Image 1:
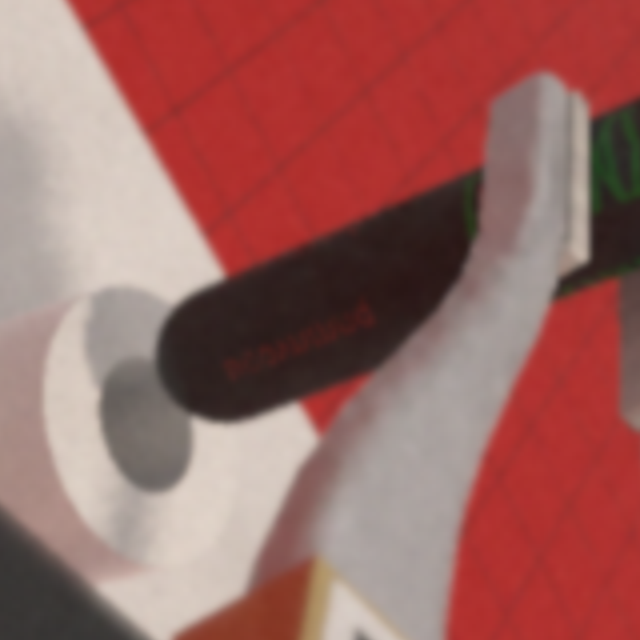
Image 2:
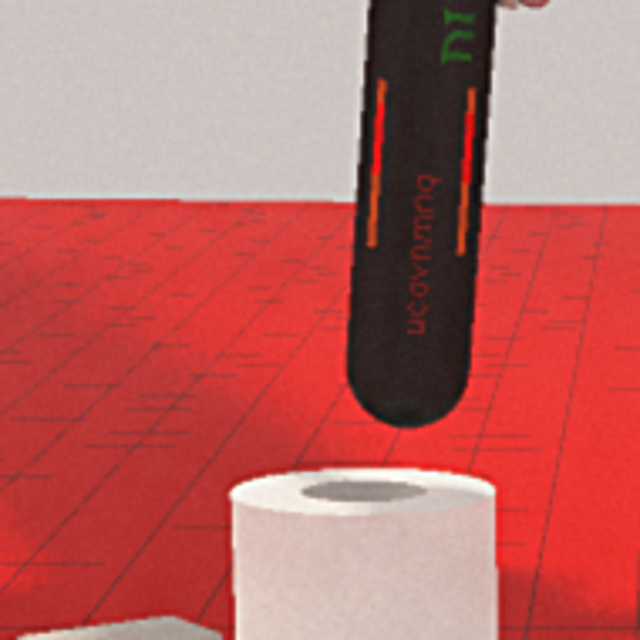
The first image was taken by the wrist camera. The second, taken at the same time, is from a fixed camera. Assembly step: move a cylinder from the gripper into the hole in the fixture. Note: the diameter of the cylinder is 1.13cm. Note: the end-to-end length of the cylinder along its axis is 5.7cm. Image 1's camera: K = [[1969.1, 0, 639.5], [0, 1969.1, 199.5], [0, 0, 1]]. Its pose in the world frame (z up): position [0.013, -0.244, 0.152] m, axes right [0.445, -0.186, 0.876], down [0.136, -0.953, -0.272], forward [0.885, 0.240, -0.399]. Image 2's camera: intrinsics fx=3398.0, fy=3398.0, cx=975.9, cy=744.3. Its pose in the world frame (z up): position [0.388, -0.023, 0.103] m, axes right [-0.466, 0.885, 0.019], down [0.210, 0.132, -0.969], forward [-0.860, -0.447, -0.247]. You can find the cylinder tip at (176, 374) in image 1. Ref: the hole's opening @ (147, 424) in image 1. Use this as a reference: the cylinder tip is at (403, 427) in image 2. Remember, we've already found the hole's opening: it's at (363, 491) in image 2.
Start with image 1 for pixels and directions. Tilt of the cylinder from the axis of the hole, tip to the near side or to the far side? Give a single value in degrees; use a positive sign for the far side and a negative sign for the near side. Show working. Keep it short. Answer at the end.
If it were straight, the cylinder would be seen about 52° from end-on
It's seen about 50° from end-on
Its back end leans 52 - 50 = 2° to the near side, so its tip points to the far side
So: 2

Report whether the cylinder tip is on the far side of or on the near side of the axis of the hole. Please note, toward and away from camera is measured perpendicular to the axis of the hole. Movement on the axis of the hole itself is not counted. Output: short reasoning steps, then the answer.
Image 1: tip at (176, 374), hole at (147, 424)
Image 2: tip at (403, 427), hole at (363, 491)
Let g be the gap along the axis, d the offset away from image 1's camera, and s the offset downward in image 1
s ≈ -3.2 mm
In image 1 it looks 3.2 mm out along the axis: 0.78 g + 0.63 d + 0.01 s = 3.2
In image 2 it looks 5.7 mm out along the axis: 0.98 g - 0.16 d + 0.07 s = 5.7
Solving: g = 5.7 mm, d = -2.0 mm
So: near side

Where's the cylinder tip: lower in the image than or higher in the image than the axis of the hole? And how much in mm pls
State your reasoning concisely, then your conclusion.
Tip at (176, 374), hole at (147, 424)
Gap along the axis ≈ 5.8 mm
Pushed straight in, it lands at (121, 391)
Its miss has a component of 39.3 px toward the top of the picture
Scale that way ≈ 12.2 px/mm
Offset = 39.3 / 12.2 = 3.2 mm
So: higher, 3.2 mm

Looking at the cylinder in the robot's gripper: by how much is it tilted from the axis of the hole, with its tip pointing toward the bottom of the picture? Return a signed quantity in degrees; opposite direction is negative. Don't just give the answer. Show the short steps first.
Tip at (176, 374)
30 mm back along its center line: (473, 252)
If it were straight, that would be at (492, 279)
The difference has a component of 31.1 px toward the top of the picture
At about 13.5 px/mm, that's 31.1 / 13.5 = 2.3 mm
Its back end leans asin(2.3 / 30) = 4° that way, so its tip points toward the bottom of the picture
So: 4

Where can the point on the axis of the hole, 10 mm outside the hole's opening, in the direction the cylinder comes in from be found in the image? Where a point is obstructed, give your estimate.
(244, 396)

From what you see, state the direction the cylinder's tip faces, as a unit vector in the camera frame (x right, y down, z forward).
[-0.83, 0.34, 0.44]

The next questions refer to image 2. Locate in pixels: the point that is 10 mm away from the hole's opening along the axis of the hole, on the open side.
(360, 382)

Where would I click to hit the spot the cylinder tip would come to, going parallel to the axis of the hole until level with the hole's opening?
(405, 489)

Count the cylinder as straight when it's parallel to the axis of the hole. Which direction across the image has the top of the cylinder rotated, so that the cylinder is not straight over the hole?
Right

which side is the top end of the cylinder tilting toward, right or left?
right
